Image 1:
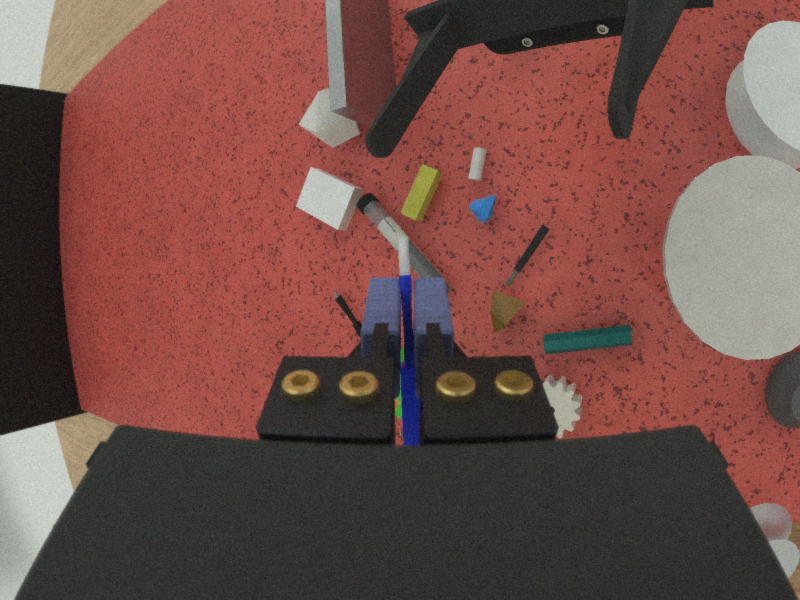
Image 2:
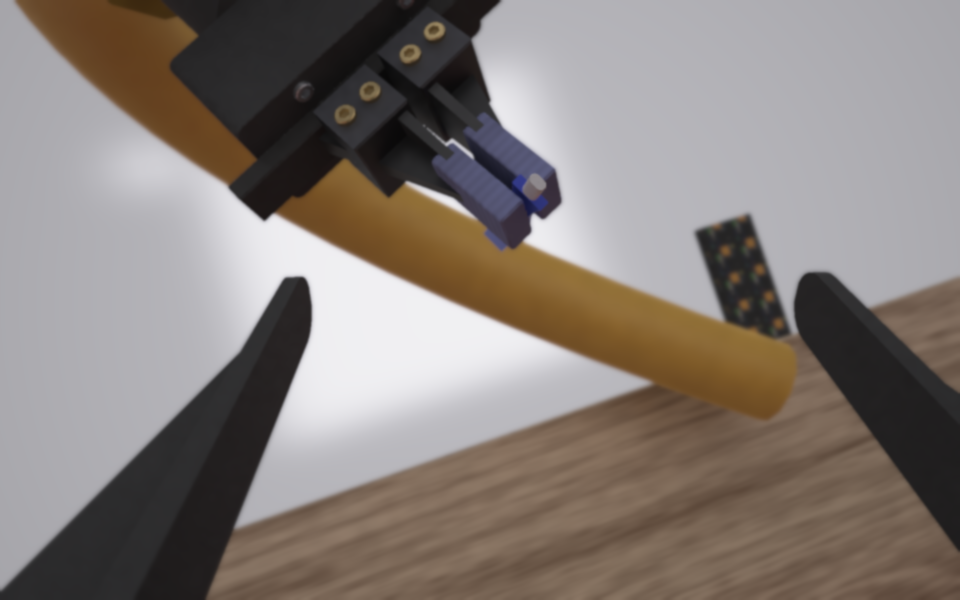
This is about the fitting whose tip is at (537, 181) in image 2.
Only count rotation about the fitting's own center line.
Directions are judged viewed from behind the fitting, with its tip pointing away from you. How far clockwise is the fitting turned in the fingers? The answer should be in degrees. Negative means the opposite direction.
0
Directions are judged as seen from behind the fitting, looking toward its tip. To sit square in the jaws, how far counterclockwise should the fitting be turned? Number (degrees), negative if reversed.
0
